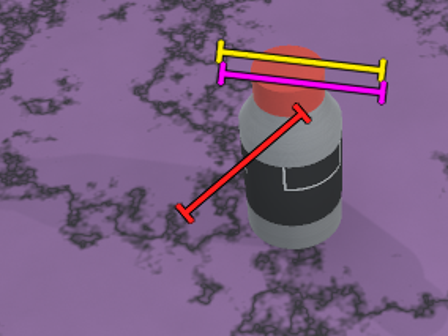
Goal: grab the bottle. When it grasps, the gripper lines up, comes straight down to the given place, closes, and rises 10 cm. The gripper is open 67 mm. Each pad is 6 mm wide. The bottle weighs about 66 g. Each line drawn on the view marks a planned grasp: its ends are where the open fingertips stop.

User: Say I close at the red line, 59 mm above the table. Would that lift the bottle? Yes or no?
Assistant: No
